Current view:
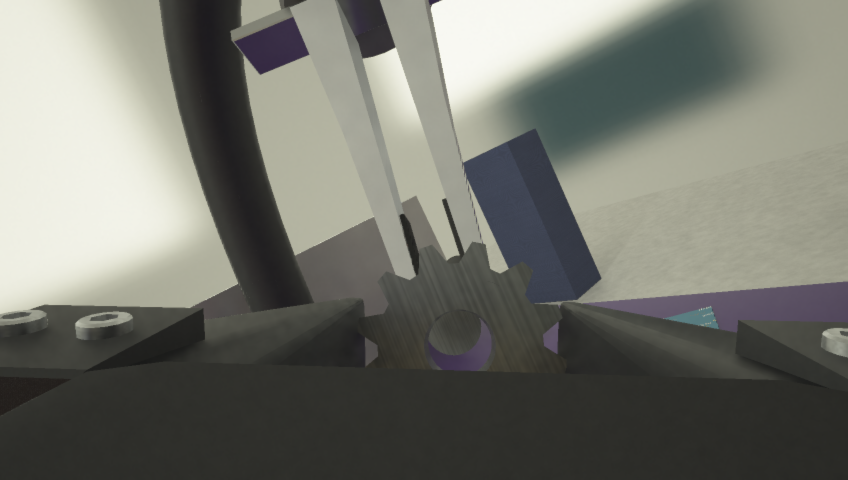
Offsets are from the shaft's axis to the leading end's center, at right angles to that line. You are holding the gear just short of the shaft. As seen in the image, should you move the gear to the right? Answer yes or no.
No
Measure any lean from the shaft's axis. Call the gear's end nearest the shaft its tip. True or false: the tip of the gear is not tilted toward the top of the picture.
True
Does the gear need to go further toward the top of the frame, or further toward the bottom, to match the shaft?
Further toward the top
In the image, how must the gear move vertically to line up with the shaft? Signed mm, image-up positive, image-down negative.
+2.2 mm
